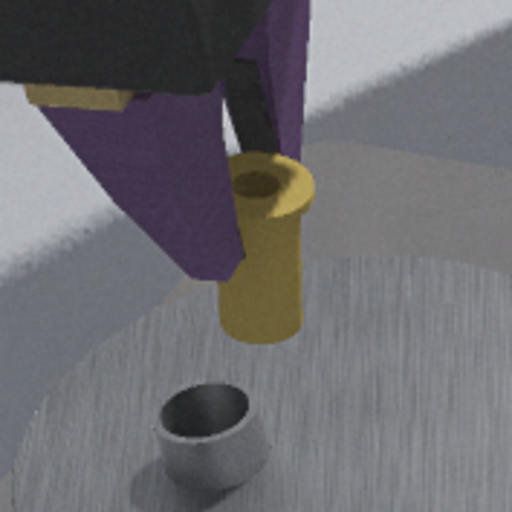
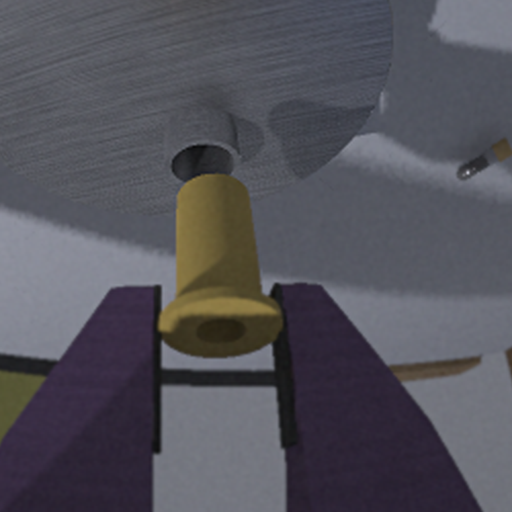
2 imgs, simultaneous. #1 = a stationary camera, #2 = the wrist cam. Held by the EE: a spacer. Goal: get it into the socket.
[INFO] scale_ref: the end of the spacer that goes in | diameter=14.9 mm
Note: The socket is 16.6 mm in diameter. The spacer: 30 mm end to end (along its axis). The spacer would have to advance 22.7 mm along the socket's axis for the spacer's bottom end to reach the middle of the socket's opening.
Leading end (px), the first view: (261, 319)
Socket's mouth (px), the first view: (204, 410)
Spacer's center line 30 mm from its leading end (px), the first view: (256, 185)
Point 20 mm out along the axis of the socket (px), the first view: (181, 325)
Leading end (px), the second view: (213, 200)
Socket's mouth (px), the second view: (203, 165)
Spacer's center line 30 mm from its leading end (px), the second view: (220, 330)
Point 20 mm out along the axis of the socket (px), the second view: (207, 231)
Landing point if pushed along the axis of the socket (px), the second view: (206, 121)
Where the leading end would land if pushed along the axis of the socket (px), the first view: (285, 416)
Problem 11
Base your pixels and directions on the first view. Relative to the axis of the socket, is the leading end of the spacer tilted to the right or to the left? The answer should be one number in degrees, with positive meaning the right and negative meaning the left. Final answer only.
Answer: -9
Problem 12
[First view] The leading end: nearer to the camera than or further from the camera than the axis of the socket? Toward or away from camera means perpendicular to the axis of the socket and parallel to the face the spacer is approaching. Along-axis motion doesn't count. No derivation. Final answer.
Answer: Nearer
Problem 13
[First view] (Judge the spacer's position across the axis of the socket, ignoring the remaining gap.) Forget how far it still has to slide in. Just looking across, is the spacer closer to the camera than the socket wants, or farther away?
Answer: closer
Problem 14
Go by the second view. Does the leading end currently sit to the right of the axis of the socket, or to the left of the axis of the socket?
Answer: Right
